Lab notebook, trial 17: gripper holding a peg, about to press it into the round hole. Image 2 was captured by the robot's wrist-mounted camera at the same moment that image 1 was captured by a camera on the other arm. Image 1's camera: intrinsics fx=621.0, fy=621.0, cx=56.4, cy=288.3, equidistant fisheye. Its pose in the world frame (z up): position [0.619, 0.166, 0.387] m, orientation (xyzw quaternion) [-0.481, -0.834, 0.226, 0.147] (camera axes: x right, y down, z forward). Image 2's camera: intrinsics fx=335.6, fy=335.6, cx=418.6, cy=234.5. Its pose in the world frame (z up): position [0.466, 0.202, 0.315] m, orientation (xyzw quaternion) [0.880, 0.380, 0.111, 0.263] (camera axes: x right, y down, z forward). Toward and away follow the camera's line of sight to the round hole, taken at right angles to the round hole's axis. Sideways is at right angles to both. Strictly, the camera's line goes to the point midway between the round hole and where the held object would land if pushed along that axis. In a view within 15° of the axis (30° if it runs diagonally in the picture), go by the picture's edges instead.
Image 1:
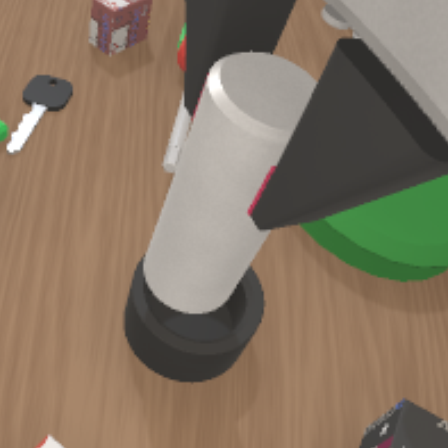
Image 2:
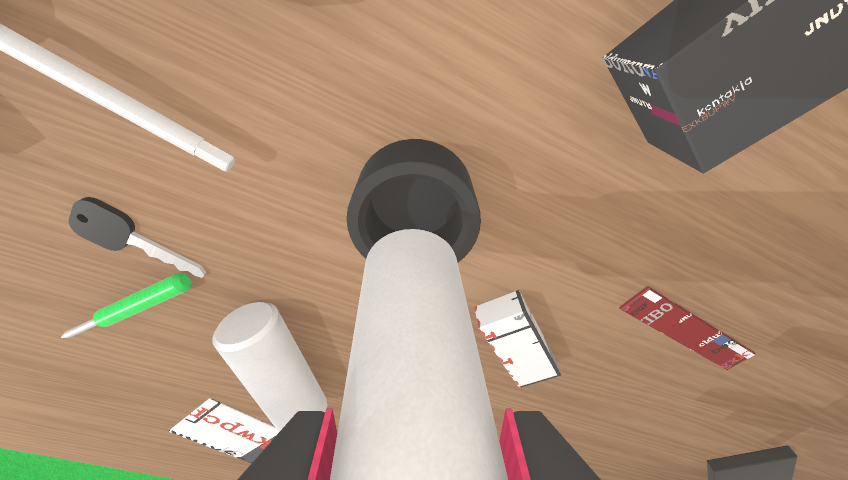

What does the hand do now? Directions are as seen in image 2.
Tilt the peg's tail end 2.5° left and 2.0° away from the camera, pivoting on its leading end. Move the peg 7 mm towards the camera. Then guide it straight in.
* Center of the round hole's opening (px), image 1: (199, 291)
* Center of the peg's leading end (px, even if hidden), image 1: (187, 275)
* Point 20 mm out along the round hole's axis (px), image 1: (214, 256)
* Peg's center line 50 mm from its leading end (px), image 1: (239, 167)
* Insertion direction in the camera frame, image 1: [-0.03, 0.52, 0.85]
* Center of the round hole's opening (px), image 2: (413, 226)
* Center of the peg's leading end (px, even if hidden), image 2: (411, 264)
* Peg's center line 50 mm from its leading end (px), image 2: (416, 427)
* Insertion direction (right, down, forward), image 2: [0.01, -0.55, 0.84]
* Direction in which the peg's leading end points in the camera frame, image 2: [-0.04, -0.52, 0.85]
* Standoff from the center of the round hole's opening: 12 mm
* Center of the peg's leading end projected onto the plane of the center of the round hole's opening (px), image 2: (412, 243)
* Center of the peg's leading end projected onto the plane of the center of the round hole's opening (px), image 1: (180, 295)
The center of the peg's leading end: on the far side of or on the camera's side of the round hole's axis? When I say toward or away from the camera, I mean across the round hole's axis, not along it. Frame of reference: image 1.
Camera's side
